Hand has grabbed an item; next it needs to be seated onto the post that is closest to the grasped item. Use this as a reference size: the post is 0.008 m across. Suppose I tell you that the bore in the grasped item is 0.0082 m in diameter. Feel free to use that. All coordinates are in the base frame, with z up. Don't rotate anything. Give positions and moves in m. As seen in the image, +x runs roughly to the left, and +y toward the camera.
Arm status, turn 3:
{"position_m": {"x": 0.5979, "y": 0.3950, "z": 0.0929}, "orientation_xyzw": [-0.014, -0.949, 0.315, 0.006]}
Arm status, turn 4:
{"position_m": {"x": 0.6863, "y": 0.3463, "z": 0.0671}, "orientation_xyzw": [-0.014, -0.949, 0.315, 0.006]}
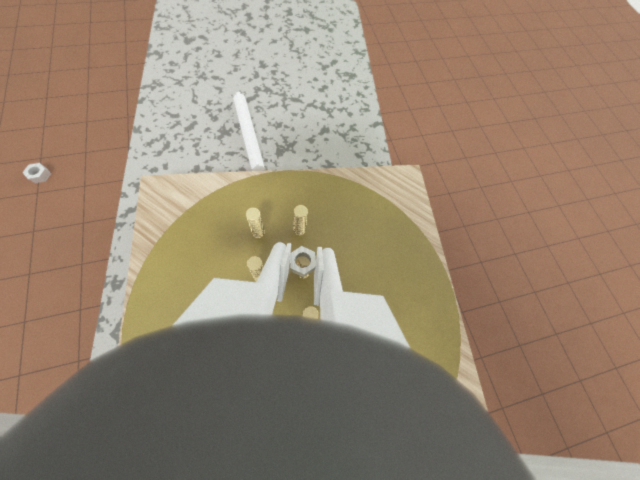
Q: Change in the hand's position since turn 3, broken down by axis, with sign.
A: {"x": 0.0884, "y": -0.0487, "z": -0.0258}
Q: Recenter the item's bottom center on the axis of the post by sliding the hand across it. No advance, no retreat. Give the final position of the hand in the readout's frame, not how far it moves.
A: {"x": 0.6849, "y": 0.3436, "z": 0.0671}
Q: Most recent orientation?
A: [-0.014, -0.949, 0.315, 0.006]
